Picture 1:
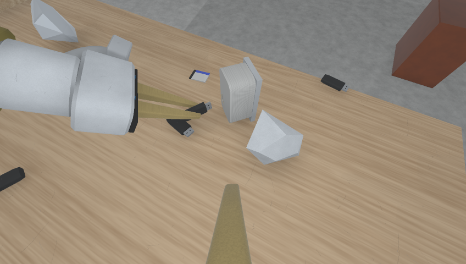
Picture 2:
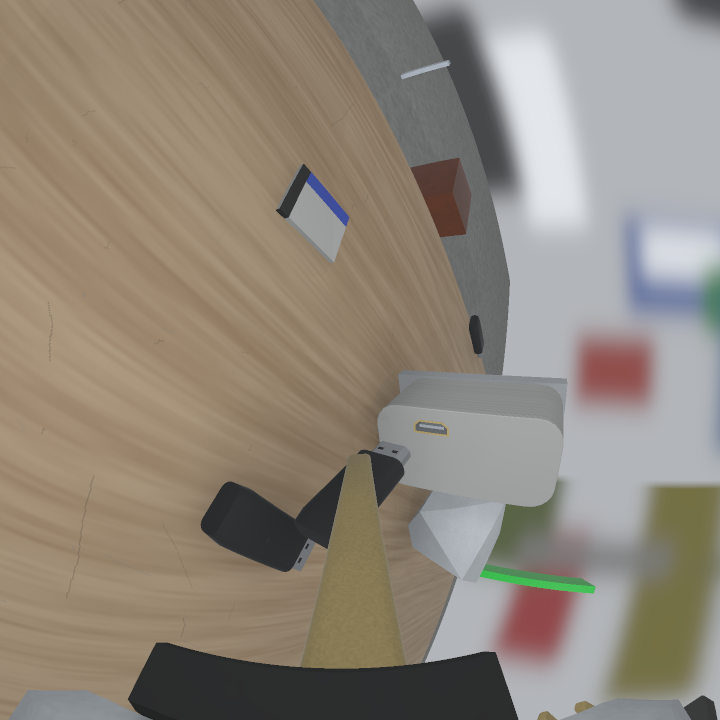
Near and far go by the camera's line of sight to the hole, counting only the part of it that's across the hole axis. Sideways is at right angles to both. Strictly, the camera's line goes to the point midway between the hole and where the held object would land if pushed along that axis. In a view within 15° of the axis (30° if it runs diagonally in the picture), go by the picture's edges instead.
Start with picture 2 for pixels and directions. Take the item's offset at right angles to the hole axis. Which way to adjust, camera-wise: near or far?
Near.
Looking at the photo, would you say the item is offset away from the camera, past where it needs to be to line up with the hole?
Yes
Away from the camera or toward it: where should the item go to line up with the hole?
Toward it
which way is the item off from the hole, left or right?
left
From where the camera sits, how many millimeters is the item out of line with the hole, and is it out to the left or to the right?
6.2 mm, to the left
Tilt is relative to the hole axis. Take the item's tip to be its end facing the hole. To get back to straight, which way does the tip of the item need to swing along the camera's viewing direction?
Away from the camera
